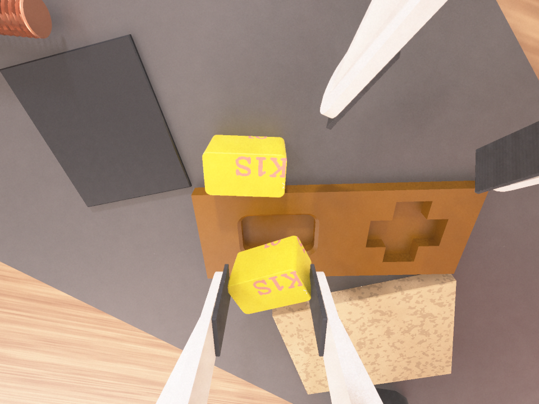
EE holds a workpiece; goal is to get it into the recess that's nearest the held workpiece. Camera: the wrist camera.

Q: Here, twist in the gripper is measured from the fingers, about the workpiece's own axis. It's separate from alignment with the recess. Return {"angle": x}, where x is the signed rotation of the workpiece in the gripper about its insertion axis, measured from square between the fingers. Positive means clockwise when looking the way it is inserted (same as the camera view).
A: {"angle": -27}

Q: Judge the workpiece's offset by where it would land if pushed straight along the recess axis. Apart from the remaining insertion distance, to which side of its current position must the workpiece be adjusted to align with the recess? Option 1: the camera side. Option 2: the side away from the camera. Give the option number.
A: 1

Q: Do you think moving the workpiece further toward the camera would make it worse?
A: No

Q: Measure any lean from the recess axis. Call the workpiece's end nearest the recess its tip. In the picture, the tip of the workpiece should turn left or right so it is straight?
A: left

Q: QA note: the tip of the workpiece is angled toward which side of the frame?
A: Right

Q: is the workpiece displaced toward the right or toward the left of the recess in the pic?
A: toward the left

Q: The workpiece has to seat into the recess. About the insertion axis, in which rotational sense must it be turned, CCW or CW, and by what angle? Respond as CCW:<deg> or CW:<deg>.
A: CW:25
